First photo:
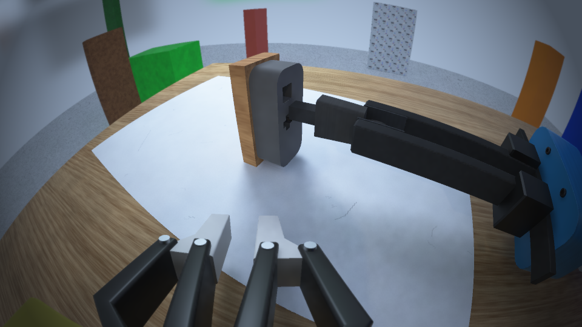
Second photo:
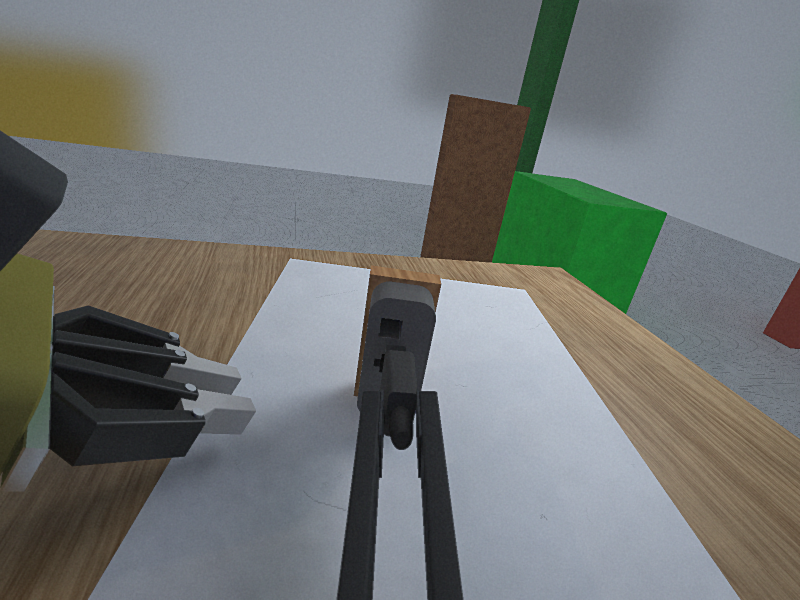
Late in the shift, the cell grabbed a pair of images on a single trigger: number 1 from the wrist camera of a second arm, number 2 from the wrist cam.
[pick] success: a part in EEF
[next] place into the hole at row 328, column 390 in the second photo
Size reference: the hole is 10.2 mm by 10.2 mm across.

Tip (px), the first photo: (292, 109)
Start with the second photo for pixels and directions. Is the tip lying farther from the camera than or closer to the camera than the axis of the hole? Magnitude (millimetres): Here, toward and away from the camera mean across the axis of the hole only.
13.2 mm farther
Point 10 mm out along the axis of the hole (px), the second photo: (390, 339)
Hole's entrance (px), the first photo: (287, 93)
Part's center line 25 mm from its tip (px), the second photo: (397, 383)
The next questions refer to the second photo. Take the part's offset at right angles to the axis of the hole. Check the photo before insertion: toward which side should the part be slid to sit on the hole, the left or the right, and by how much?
The left, 2.2 mm
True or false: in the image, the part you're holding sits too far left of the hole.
False
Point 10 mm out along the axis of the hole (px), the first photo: (302, 96)
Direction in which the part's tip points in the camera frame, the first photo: [-0.89, -0.29, 0.35]
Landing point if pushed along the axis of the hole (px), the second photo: (394, 352)
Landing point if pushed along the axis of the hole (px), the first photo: (290, 109)
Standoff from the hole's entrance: 1.0 mm
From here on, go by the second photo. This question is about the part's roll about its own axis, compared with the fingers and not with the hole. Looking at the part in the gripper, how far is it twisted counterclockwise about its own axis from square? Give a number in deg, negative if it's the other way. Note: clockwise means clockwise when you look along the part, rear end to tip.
-7.9
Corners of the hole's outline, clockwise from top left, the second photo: (381, 318), (402, 320), (399, 339), (378, 336)
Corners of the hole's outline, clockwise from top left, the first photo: (282, 87), (291, 82), (291, 97), (283, 103)
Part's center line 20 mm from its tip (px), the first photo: (321, 116)
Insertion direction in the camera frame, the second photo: [-0.01, -0.42, 0.91]
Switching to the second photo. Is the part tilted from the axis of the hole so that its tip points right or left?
Left
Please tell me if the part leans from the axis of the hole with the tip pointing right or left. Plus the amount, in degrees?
3.1 degrees left
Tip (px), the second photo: (394, 353)
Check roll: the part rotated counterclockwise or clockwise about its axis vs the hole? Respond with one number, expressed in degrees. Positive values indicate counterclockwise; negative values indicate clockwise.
0.8
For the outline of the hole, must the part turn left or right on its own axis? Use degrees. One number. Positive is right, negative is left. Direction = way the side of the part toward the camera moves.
0.8
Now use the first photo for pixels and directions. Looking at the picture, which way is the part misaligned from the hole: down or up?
Down
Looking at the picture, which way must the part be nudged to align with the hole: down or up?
Up
